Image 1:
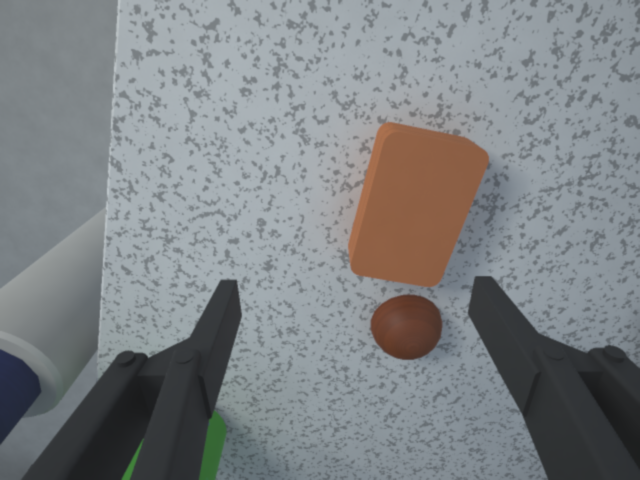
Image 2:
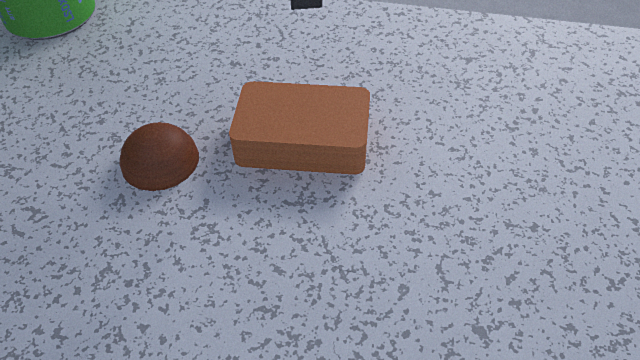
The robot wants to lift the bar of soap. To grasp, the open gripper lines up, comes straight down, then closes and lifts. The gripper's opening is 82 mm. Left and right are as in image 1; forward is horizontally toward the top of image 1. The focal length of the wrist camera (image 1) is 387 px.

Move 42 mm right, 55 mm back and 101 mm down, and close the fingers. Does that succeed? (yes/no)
no

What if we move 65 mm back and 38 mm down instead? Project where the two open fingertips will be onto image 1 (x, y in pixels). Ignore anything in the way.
(265, 356) and (423, 355)

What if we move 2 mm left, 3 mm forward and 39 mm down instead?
(250, 240) and (436, 238)
